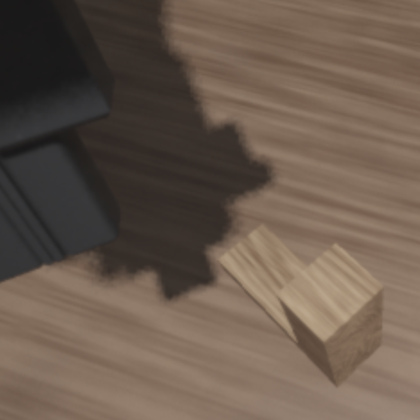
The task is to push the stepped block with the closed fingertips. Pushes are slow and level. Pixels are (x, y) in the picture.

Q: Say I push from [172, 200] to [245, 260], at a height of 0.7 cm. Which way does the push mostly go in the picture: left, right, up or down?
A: right

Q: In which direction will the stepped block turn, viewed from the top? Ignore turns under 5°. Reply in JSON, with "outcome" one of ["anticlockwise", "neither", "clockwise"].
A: {"outcome": "neither"}
